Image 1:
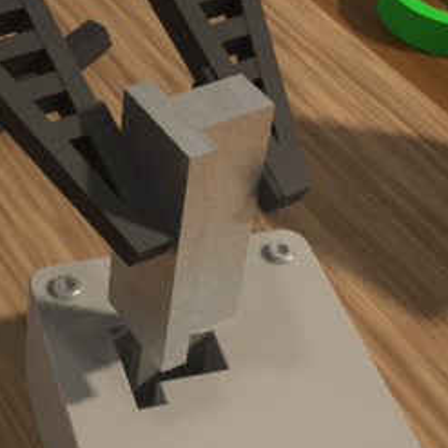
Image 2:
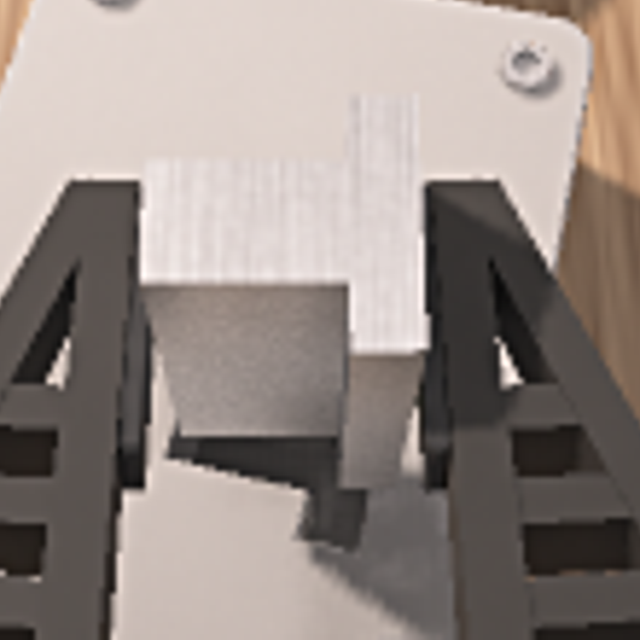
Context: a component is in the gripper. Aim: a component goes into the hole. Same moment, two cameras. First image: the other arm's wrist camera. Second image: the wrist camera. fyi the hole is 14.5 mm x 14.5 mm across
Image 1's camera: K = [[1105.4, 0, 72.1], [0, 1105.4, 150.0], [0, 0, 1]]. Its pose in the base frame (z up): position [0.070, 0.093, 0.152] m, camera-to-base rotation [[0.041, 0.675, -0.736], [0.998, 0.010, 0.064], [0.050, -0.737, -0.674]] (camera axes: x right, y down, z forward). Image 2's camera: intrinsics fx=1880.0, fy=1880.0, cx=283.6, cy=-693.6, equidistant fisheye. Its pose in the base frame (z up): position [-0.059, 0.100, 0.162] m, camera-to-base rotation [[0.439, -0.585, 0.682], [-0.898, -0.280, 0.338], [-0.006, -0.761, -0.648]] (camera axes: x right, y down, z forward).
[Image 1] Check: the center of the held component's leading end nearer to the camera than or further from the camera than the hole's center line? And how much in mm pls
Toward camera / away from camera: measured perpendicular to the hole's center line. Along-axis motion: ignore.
1.0 mm nearer
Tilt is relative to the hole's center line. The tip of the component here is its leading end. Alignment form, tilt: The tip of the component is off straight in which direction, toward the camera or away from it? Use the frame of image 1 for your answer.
The tip is off straight by 2° toward the camera.
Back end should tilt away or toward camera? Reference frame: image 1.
toward
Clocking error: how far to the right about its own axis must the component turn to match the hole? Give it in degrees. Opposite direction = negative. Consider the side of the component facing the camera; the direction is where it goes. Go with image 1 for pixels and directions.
-14
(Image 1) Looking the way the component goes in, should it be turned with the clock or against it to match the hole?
With it
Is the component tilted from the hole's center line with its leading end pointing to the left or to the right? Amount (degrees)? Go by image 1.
2 degrees right
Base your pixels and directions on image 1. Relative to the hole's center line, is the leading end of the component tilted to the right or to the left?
right
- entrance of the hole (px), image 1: (171, 357)
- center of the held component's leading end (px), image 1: (178, 317)
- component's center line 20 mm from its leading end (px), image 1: (193, 210)
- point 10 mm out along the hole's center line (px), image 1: (179, 312)
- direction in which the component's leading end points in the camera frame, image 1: [-0.03, 0.77, 0.64]
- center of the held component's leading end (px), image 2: (287, 390)
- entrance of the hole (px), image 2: (278, 437)
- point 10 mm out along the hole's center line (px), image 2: (277, 400)
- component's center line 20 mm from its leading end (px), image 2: (284, 311)
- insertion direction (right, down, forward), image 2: [0.01, 0.76, 0.65]
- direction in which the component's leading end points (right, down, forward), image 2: [0.01, 0.73, 0.68]
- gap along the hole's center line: 10.2 mm
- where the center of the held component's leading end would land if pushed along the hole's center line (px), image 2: (288, 428)
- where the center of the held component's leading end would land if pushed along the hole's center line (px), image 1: (170, 362)
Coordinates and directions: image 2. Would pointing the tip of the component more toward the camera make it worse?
No
